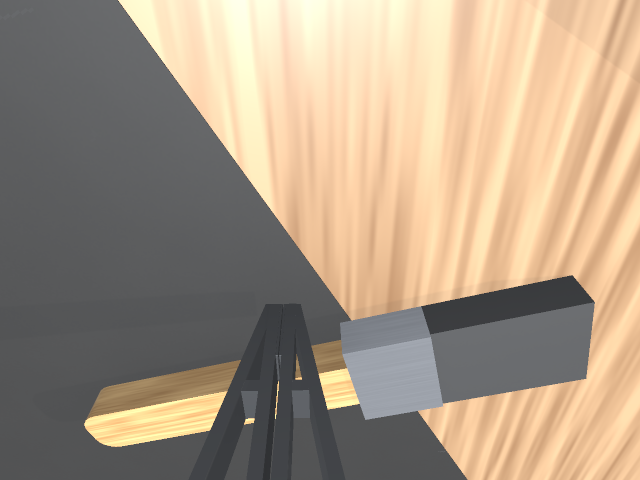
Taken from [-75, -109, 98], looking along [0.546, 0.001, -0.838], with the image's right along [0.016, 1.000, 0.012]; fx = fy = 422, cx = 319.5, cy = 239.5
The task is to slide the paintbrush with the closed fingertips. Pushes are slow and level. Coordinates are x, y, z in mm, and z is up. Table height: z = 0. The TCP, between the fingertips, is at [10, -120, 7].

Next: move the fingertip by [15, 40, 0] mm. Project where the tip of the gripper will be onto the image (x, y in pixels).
[416, 348]

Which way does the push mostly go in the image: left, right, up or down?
right

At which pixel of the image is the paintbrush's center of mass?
[350, 372]

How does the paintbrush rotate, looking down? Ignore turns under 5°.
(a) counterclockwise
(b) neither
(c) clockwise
c
